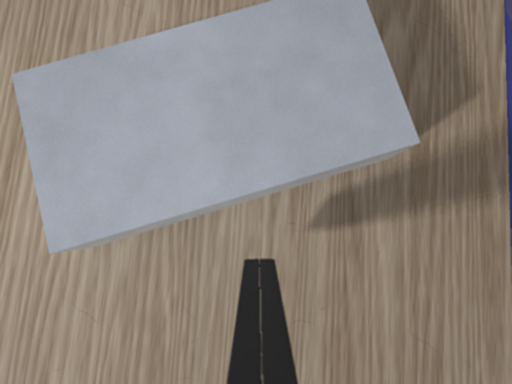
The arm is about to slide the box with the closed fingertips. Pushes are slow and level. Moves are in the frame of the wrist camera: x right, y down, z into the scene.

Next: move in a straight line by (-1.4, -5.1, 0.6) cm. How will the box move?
It slides along with almost no turn.

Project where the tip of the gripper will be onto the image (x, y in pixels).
(229, 154)

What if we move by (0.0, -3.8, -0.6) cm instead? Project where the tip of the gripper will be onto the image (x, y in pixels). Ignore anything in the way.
(259, 182)
